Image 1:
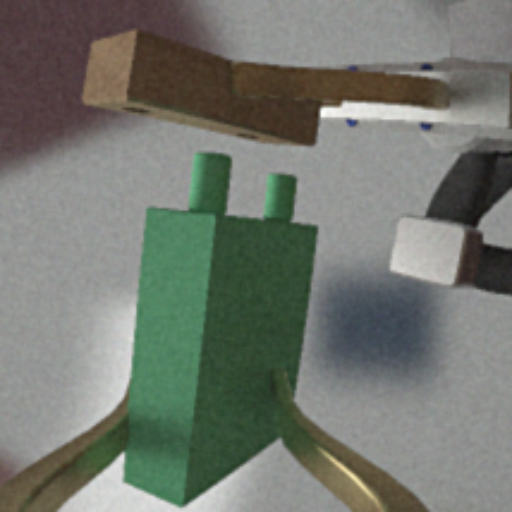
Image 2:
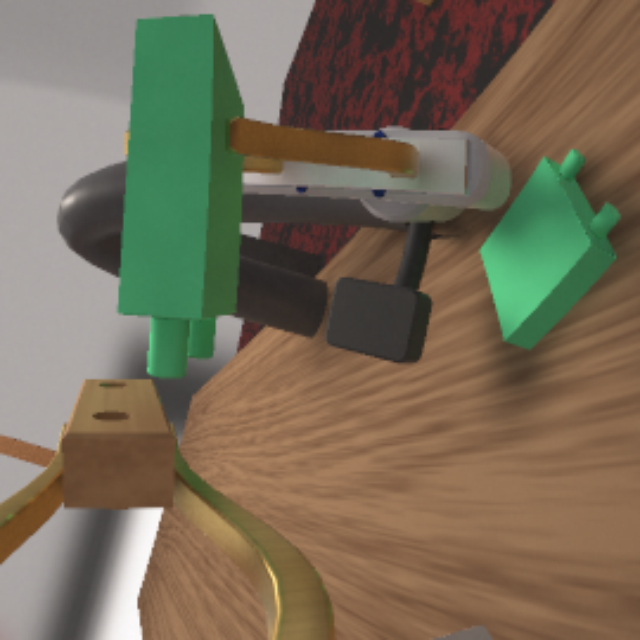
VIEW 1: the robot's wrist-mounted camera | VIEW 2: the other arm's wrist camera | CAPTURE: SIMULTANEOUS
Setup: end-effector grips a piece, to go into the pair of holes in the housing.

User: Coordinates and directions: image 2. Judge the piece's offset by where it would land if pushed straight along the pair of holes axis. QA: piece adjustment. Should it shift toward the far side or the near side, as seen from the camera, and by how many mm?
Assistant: Far side, 3.5 mm

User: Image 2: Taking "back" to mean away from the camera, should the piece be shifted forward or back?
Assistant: back

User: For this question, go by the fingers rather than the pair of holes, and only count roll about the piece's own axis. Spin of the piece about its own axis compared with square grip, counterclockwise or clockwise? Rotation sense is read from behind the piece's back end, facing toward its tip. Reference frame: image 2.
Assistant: Counterclockwise

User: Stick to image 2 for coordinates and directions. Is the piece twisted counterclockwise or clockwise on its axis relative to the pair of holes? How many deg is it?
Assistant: Clockwise, 19.1°

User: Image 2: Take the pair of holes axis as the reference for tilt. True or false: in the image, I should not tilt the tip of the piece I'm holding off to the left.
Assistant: True

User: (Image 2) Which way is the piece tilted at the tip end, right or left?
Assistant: Left
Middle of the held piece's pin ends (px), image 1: [252, 165]
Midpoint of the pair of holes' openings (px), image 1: [199, 124]
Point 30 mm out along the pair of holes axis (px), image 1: [182, 235]
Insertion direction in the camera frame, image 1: [0.15, -0.98, -0.11]
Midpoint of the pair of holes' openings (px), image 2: [112, 398]
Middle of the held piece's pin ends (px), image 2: [184, 365]
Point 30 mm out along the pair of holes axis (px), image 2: [112, 280]
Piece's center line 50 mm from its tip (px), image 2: [197, 164]
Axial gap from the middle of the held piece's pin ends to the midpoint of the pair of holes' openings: 9.2 mm
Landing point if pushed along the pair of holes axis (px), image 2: [184, 401]
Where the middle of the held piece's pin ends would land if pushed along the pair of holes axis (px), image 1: [258, 128]

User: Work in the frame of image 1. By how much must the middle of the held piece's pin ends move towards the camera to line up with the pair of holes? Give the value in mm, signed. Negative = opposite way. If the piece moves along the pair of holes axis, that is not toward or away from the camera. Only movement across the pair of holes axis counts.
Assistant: -10.8

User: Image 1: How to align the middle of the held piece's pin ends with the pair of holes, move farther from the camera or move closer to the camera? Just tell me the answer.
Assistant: Farther
